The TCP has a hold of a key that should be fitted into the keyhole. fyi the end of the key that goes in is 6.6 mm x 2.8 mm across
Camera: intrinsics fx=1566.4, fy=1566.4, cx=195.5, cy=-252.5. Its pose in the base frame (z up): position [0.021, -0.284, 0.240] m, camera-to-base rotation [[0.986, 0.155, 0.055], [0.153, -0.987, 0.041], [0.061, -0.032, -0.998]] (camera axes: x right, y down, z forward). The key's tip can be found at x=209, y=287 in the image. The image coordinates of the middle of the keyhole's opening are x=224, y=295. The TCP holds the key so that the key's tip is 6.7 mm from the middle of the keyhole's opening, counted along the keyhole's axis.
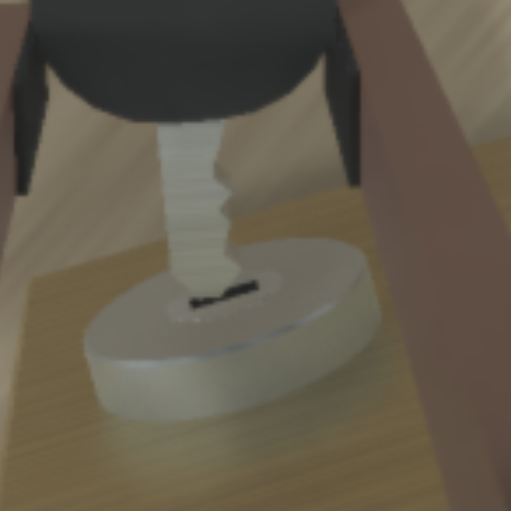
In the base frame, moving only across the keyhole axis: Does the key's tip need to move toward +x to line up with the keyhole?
yes
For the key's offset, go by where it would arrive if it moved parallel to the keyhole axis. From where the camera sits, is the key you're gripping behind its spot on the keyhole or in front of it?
In front
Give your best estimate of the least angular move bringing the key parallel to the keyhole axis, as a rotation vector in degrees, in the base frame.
[-20, -9, 9]
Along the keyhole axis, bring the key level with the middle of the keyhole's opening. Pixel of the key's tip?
x=228, y=357
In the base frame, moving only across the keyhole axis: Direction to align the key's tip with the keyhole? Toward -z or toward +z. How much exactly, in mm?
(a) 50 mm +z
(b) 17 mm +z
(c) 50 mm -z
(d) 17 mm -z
d
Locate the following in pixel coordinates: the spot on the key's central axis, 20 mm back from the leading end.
x=193, y=102
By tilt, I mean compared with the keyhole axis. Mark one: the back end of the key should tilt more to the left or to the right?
left
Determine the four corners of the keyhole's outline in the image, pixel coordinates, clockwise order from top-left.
x=189, y=299, x=256, y=279, x=259, y=290, x=191, y=310
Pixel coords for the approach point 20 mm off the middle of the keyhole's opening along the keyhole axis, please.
x=172, y=108
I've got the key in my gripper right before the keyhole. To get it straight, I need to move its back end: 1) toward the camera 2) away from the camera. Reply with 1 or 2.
2
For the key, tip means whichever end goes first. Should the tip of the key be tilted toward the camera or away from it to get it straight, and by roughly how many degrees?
Toward the camera, 22°
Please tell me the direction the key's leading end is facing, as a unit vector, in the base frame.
[0.24, -0.90, -0.37]
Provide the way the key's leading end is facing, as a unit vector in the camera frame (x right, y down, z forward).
[0.07, 0.94, 0.35]
